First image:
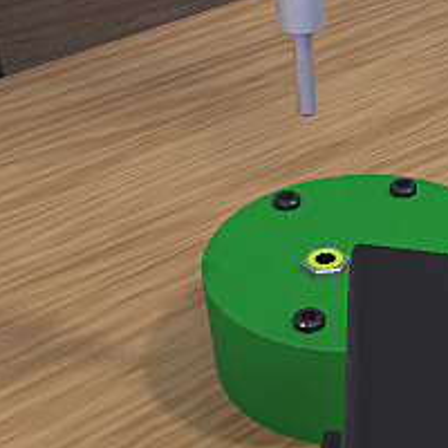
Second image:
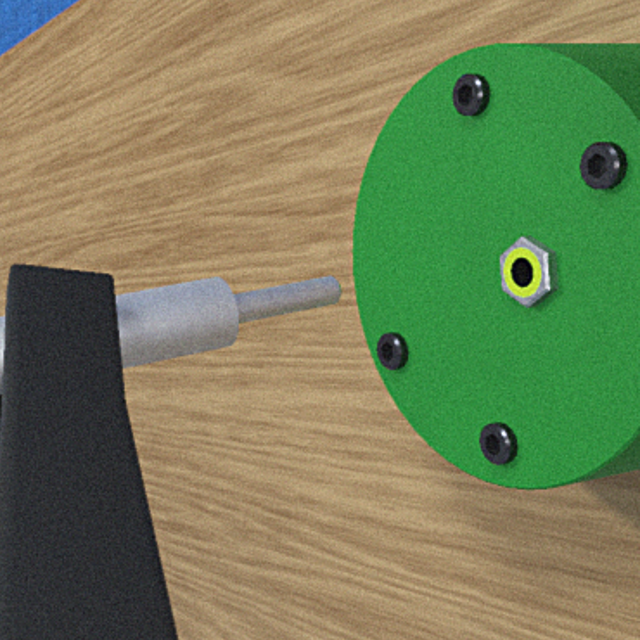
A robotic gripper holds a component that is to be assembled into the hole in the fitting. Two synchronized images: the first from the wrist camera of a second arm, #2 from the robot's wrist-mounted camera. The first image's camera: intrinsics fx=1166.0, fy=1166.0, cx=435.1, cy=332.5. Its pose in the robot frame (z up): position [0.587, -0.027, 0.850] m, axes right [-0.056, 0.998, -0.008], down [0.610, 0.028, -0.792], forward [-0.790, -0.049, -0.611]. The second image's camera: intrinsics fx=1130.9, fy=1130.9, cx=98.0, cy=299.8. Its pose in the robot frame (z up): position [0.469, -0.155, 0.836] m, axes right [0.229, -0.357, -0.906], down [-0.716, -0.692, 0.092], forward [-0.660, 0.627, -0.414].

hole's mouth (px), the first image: (325, 258)
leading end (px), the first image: (307, 113)
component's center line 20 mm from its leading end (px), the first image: (300, 16)
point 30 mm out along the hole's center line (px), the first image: (316, 139)
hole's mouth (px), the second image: (522, 272)
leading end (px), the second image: (335, 289)
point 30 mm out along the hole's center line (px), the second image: (365, 289)
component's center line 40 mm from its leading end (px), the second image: (69, 341)
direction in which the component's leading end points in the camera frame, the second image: [0.92, -0.17, 0.34]
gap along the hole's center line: 36.8 mm
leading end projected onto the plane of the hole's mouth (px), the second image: (532, 268)
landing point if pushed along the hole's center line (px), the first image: (319, 263)
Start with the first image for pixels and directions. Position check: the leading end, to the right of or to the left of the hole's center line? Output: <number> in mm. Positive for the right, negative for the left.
-1.4
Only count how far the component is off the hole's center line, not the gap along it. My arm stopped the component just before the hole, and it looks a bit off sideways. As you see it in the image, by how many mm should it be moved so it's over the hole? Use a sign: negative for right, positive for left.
-1.4 mm
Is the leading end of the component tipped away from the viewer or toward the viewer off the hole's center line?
toward
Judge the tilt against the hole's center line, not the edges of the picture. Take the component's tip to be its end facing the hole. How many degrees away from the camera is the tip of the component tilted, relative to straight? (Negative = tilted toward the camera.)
-6°
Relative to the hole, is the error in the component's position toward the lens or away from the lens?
Toward the lens
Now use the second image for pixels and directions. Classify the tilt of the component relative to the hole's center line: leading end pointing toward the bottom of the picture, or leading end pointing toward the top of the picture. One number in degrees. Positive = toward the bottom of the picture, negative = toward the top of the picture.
-4
